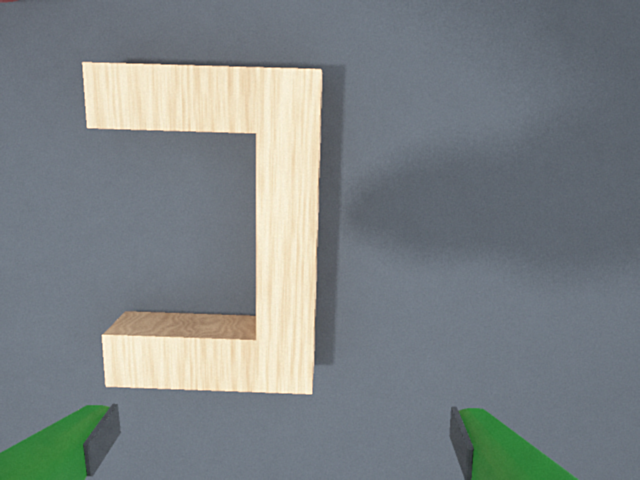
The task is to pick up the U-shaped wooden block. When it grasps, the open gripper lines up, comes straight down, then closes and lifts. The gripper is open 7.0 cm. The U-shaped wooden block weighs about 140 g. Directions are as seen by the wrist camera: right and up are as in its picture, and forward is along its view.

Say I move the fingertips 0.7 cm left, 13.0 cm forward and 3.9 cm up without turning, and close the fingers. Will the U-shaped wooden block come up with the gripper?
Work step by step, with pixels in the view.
Open fingertips: (209, 236) and (364, 236)
Their height above the table: 2.6 cm
Way in: clear.
The fingers overlap it by 0.4 cm from their tips.
Width at the pads: 2.6 cm
Once gripped, the pads press on it head-on.
Weight: about 140 g
Center of mass: (237, 233), 2.5 cm horizontally from the middle of where it's gripped
The pads can hold that.
Answer: Yes.

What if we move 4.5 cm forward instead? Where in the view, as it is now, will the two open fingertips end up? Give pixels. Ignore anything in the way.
(176, 368) and (414, 370)

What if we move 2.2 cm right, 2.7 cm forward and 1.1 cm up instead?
(241, 343) and (510, 345)

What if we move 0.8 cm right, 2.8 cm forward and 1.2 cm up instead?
(188, 337) and (454, 339)
